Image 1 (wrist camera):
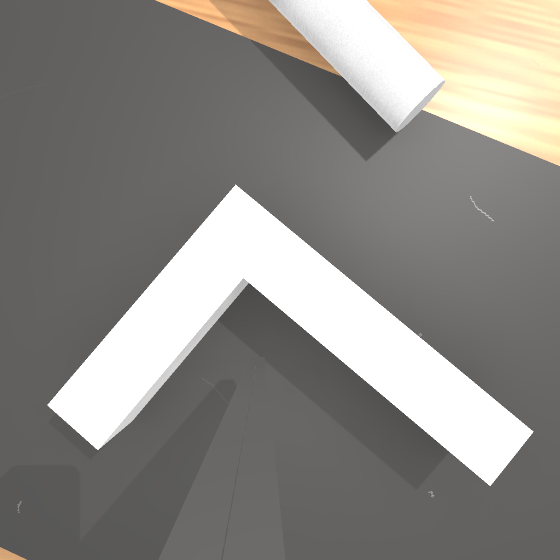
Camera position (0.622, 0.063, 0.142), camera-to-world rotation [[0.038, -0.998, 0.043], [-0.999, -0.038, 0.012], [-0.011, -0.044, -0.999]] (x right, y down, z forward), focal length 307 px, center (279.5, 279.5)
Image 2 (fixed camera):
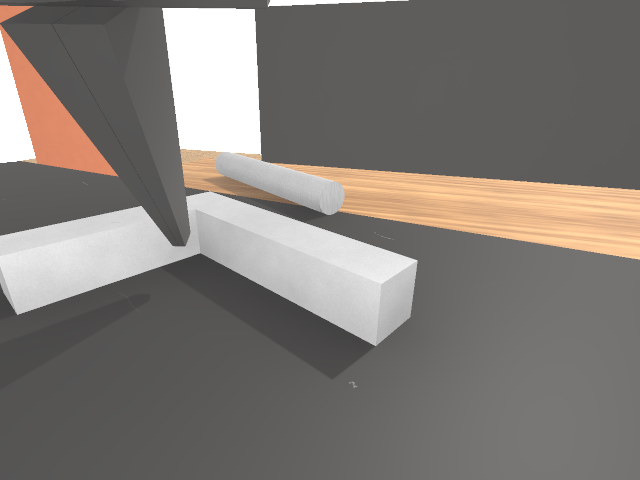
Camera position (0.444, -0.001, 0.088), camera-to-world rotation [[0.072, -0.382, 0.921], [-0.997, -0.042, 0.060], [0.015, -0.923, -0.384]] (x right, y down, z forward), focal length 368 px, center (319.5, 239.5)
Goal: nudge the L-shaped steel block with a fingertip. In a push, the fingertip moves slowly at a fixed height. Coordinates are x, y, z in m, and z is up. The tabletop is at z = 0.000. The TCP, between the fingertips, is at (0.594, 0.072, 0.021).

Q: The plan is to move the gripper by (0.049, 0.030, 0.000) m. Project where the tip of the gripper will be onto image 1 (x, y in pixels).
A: (188, 237)

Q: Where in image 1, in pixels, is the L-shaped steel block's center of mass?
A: (280, 330)

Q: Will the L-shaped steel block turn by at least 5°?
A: Yes.
